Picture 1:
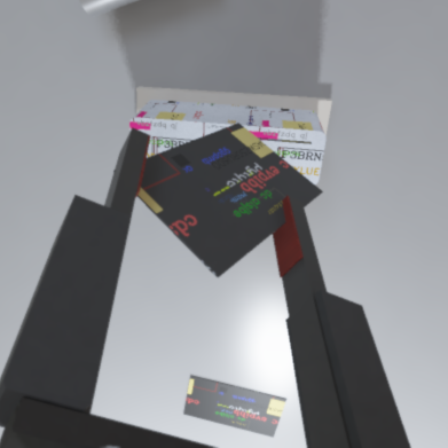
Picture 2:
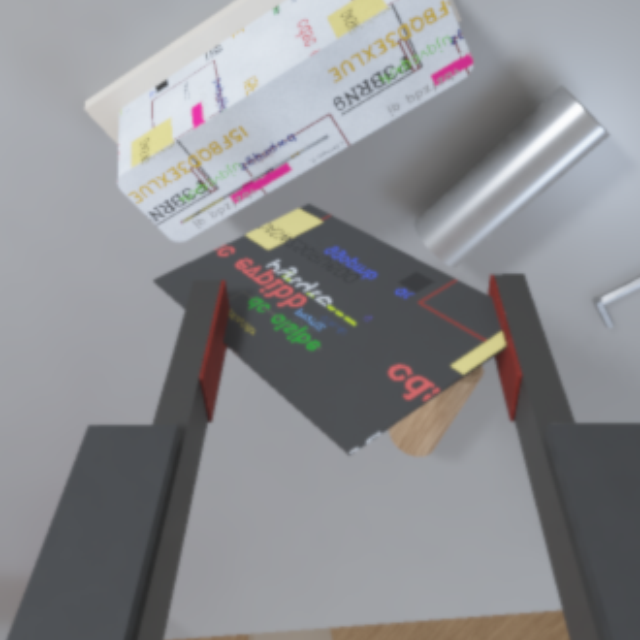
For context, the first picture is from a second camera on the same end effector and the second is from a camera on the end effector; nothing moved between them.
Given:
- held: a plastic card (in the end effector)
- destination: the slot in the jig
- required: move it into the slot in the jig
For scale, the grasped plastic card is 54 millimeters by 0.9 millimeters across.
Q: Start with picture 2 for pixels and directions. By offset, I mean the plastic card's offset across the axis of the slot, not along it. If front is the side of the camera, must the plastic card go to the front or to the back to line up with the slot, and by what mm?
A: To the front, 3.6 mm.
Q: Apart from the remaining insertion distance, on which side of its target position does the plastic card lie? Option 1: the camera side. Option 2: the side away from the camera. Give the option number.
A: 2
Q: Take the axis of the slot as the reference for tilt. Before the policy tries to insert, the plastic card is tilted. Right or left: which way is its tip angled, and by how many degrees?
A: Left, 27.1 degrees
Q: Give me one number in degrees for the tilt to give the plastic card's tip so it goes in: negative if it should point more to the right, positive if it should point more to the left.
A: -27.1°
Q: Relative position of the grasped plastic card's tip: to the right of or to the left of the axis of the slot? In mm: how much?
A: 8.4 mm left
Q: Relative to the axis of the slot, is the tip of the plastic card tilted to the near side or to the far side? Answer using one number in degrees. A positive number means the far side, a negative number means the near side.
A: 11.6
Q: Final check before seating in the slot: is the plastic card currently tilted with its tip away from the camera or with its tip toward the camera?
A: It is tilted with its tip 11.6° away from the camera.
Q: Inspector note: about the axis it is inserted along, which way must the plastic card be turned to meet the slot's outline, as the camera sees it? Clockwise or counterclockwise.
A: counterclockwise
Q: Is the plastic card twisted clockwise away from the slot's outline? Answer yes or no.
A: Yes
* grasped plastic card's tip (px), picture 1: [278, 156]
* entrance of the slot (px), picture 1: [260, 138]
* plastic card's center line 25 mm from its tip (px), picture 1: [252, 170]
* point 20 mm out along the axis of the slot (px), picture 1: [260, 152]
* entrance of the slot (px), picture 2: [252, 180]
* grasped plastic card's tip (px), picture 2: [235, 240]
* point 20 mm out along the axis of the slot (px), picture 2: [260, 220]
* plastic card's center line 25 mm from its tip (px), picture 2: [283, 272]
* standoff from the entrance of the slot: 22.3 mm
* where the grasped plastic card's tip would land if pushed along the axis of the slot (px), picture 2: [227, 195]
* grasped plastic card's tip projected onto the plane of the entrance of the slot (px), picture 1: [277, 140]
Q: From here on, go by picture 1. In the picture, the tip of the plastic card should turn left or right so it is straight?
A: left
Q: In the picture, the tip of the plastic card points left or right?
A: right
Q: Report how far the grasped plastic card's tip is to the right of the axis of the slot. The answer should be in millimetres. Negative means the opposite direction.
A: 9.0
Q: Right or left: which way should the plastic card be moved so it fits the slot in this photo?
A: left
